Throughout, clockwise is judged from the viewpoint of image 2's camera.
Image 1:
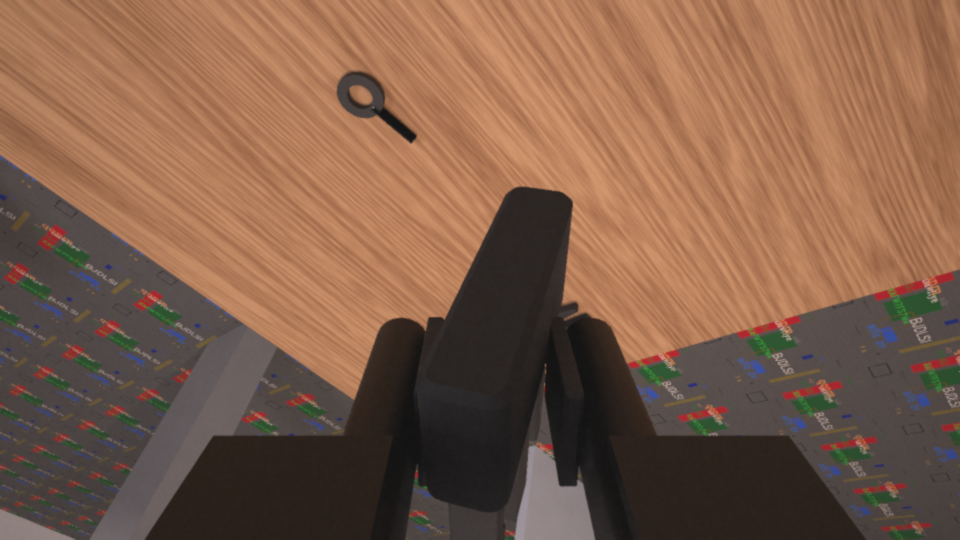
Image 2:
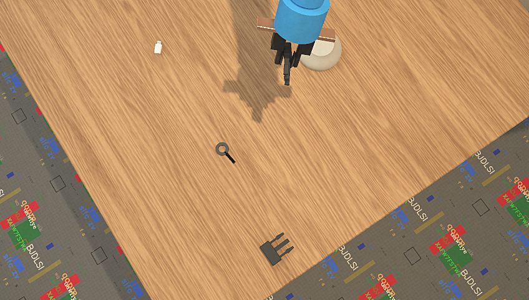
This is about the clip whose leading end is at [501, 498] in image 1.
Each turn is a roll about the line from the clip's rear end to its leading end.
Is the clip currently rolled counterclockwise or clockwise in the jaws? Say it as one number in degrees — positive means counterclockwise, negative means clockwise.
15
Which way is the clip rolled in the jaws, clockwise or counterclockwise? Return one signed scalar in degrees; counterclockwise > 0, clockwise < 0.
15
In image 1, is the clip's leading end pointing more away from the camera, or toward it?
away
